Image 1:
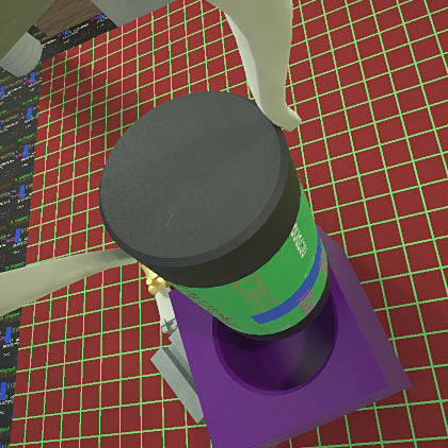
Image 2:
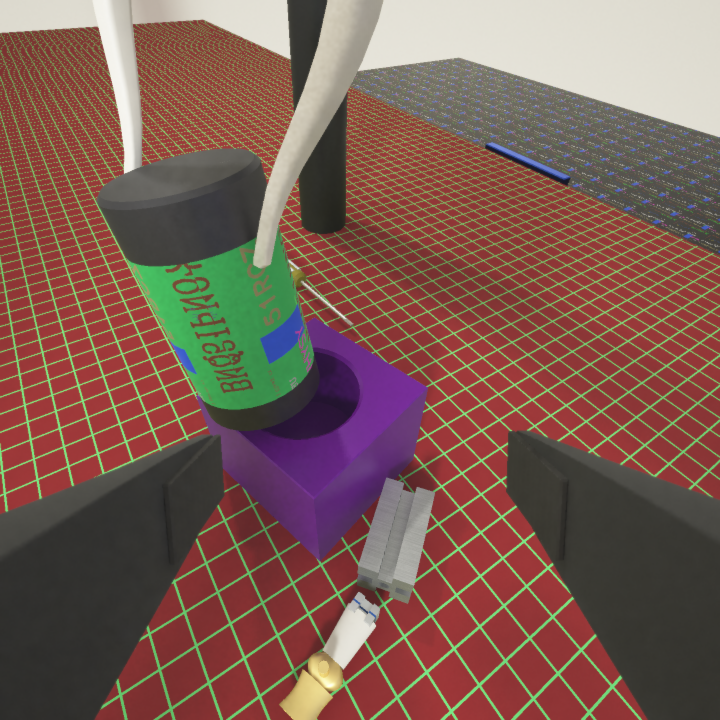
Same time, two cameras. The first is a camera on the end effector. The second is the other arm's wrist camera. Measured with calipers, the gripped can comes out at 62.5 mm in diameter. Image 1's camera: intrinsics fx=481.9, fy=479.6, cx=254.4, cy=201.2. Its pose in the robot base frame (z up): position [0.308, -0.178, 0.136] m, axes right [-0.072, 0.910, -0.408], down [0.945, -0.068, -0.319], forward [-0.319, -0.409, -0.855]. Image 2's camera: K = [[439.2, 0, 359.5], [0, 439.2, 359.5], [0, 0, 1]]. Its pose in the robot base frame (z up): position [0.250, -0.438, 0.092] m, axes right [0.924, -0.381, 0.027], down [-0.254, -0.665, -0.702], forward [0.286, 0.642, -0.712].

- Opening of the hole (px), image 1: (271, 323)
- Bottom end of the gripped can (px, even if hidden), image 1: (270, 279)
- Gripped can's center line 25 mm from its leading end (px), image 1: (258, 263)
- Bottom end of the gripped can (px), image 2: (264, 389)
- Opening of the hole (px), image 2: (302, 388)
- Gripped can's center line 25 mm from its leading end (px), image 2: (250, 354)
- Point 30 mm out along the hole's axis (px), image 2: (299, 351)
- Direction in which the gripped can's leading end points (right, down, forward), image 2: [0.15, 0.76, 0.63]
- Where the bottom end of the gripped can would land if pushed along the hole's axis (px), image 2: (266, 398)
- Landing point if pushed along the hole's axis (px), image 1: (275, 282)
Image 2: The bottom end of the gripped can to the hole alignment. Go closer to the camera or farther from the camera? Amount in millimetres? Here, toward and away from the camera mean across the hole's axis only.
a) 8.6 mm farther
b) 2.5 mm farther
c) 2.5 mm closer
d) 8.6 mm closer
b
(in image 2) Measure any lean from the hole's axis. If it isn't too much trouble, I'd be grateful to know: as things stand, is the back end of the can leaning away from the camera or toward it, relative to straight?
Away
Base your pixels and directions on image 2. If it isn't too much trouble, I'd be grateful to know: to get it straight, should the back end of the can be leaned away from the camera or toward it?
Toward
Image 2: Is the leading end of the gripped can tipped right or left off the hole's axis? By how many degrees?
8° right
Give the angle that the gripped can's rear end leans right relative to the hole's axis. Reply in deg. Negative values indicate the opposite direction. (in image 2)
-8
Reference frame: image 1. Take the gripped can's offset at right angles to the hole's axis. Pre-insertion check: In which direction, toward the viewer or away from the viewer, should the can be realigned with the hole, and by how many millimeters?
Toward the viewer, 5.5 mm
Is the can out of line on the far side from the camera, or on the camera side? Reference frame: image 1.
On the far side from the camera, 5.5 mm.
